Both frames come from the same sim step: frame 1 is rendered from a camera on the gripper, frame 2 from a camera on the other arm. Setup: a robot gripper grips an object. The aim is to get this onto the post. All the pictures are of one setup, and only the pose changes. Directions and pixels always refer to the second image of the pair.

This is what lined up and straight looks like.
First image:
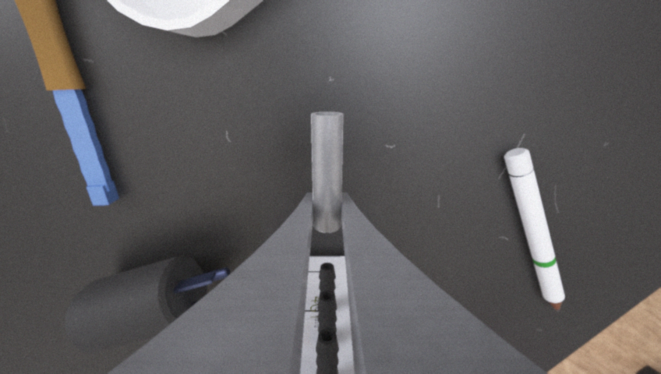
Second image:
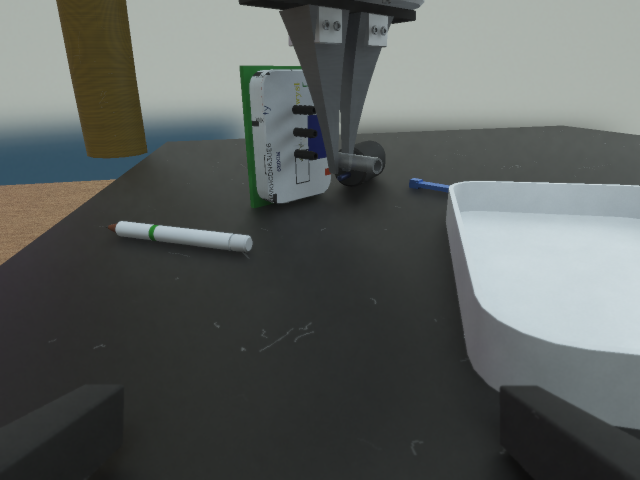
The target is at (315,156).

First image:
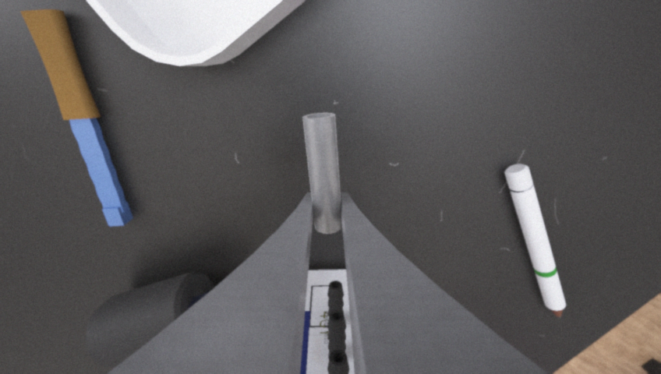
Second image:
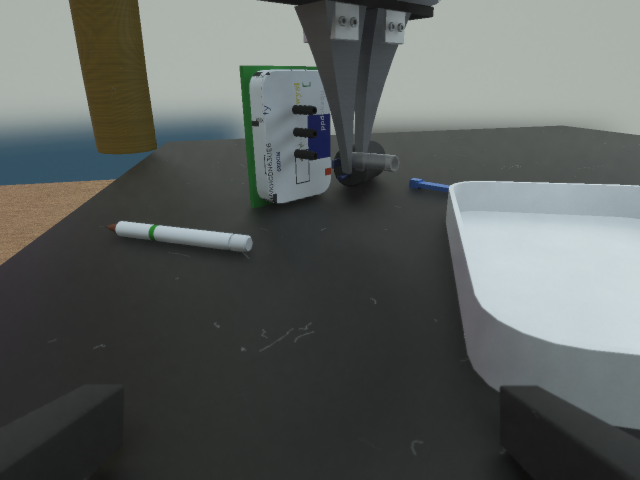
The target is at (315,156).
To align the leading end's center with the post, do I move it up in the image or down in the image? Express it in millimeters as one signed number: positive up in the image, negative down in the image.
-1.3

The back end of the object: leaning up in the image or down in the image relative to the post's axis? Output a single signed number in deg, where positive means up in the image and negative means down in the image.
2.4

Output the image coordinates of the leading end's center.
(345,158)

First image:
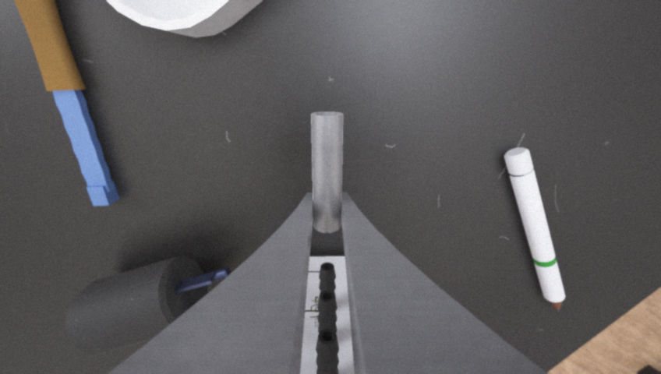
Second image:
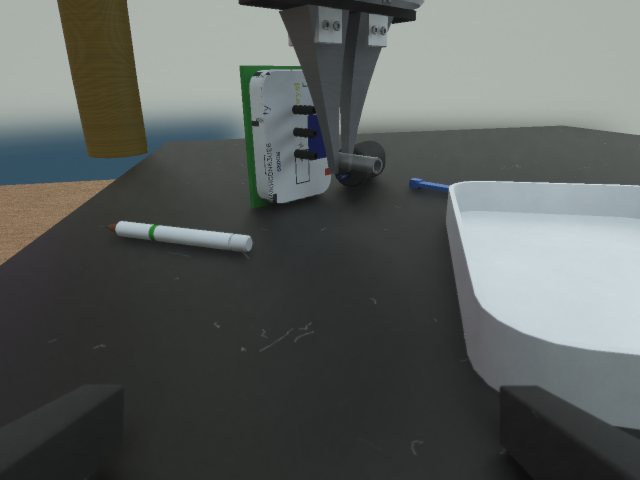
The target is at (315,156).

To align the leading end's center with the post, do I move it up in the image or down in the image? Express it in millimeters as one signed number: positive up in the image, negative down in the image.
0.0

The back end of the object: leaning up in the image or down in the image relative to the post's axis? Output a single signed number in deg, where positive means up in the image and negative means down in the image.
0.0

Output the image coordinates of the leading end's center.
(332,159)

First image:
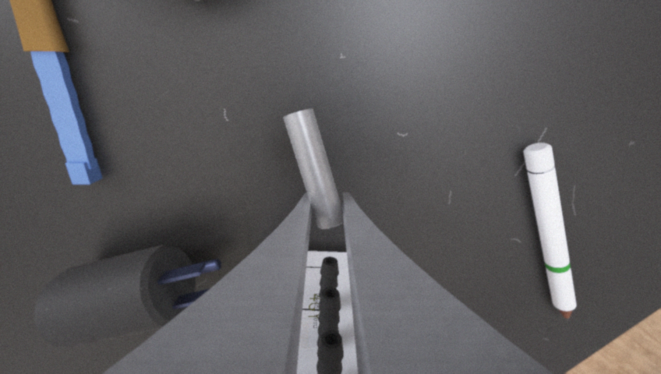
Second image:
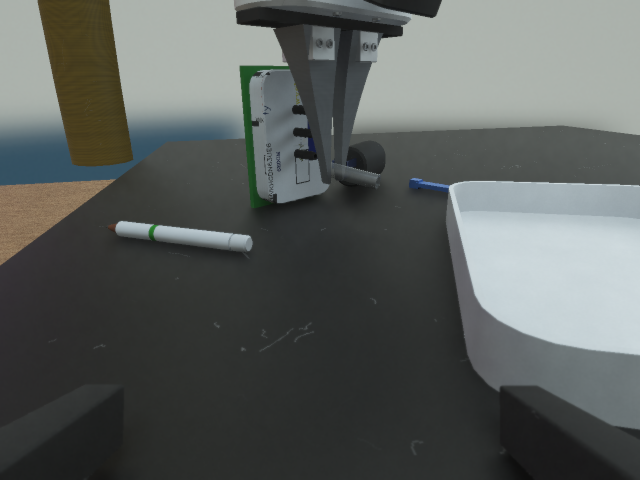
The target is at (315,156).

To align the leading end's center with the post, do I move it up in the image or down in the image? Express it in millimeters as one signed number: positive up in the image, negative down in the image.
6.8

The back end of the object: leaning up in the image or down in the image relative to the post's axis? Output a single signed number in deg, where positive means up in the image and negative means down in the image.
-4.3

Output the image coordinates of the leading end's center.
(325,168)
